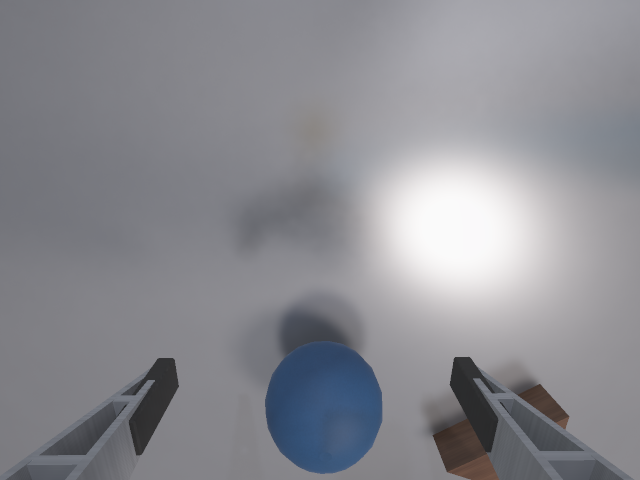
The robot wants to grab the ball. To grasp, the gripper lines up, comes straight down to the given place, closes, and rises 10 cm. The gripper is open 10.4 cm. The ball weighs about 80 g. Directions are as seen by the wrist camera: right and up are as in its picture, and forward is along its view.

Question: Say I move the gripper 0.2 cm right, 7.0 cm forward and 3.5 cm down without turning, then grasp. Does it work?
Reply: Yes

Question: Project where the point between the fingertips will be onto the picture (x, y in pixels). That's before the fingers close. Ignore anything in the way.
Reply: (320, 381)

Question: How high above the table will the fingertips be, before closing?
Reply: 1.5 cm
